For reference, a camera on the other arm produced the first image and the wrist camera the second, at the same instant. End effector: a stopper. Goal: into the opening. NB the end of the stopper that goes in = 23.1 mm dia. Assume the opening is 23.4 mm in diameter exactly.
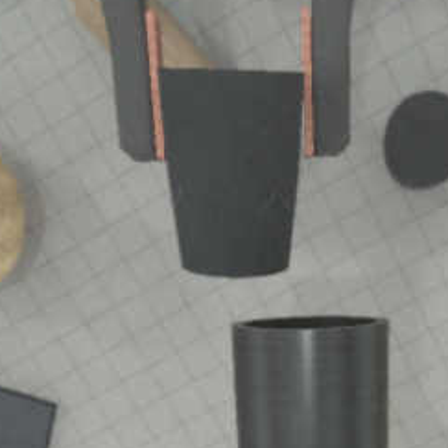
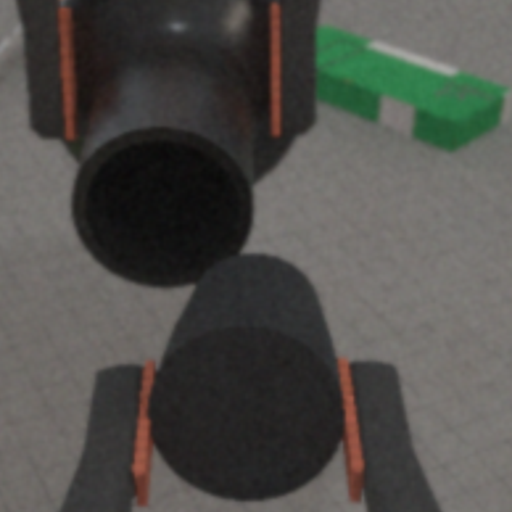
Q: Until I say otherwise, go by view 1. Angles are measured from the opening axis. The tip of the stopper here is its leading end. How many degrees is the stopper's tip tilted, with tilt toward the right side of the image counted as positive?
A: -2.3°
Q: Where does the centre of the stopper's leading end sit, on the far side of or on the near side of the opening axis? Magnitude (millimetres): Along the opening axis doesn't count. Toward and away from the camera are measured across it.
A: 13 mm to the far side
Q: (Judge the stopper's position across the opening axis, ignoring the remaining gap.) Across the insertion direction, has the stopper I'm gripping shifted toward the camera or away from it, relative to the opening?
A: It has shifted away from the camera.
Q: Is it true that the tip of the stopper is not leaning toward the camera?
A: Yes
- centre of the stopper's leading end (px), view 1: x=235, y=265
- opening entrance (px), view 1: x=310, y=322
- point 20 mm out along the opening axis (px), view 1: x=307, y=199
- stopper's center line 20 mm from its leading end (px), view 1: x=233, y=148
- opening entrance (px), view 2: x=162, y=211
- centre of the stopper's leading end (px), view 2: x=254, y=315
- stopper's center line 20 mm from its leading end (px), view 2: x=249, y=374
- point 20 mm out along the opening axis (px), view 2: x=154, y=283
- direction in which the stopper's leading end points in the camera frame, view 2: [0.05, -0.41, 0.91]
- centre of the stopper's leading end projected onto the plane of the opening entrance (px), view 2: x=253, y=281
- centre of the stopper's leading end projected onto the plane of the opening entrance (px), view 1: x=238, y=318
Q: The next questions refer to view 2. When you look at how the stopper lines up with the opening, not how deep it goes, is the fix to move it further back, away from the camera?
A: No
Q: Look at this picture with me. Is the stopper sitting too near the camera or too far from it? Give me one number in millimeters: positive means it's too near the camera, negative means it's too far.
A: -12 mm
